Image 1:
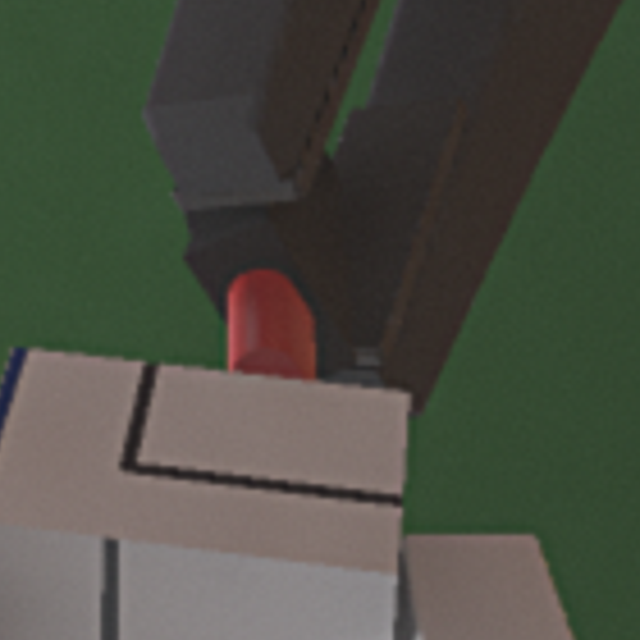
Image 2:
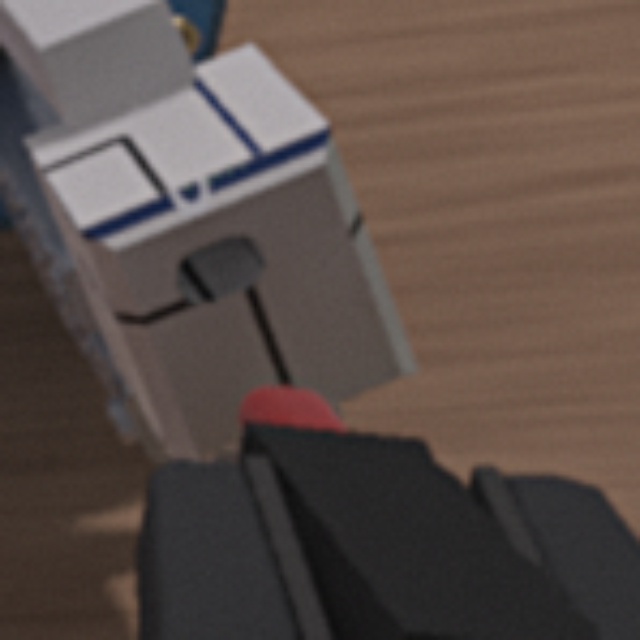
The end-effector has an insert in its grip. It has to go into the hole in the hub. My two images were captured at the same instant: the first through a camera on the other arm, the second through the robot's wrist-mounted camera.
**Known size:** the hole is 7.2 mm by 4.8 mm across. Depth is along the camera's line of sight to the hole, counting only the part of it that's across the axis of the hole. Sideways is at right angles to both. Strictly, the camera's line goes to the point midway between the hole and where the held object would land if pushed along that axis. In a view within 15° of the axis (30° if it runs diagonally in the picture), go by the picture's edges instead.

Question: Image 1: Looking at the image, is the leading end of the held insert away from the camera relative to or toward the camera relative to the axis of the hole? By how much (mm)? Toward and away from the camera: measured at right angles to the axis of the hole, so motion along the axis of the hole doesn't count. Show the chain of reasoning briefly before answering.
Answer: Image 1: tip at (273, 389), hole at (128, 457)
Image 2: tip at (282, 414), hole at (220, 269)
Let g be the gap along the axis, d the offset away from image 1's camera, and s the offset to the right in image 1
s ≈ 8.0 mm
In image 1 it looks 6.2 mm out along the axis: 0.67 g - 0.75 d + 0.03 s = 6.2
In image 2 it looks -2.7 mm across the axis (right is positive): 1.0 d - 0.1 s = -2.7
Solving: g = 6.8 mm, d = -1.9 mm
Answer: Toward, 1.9 mm
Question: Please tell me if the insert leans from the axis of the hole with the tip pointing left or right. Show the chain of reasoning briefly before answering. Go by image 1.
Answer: Tip at (273, 389)
10 mm back along its center line: (270, 292)
If it were straight, that would be at (288, 291)
The difference has a component of 17.5 px left
At about 15.07 px/mm, that's 17.5 / 15.07 = 1.2 mm
Its back end leans asin(1.2 / 10) = 7° that way, so its tip points right
Answer: Right
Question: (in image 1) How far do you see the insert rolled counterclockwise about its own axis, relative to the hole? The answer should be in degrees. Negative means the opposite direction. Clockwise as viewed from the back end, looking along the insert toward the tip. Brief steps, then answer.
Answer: Across its tip, its midline runs from (242, 402) to (304, 375)
Matched to the hole, that would run from (238, 387) to (308, 390)
So it's rolled about 30° clockwise
Answer: -30
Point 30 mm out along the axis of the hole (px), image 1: (193, 178)
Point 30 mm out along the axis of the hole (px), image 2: (416, 536)
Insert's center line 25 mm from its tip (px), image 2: (448, 624)
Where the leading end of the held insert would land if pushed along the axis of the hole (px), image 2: (244, 360)
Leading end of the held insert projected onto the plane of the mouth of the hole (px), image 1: (262, 462)
